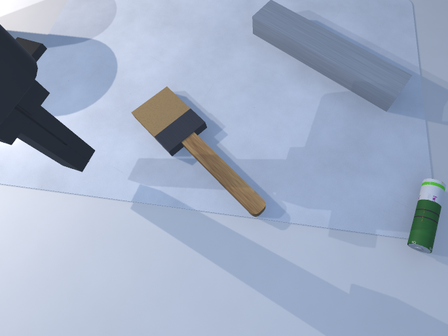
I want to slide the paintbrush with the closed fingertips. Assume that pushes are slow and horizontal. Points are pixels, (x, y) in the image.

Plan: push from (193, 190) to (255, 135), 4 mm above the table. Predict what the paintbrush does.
It slides, and turns counterclockwise by about 45° (seen from above).
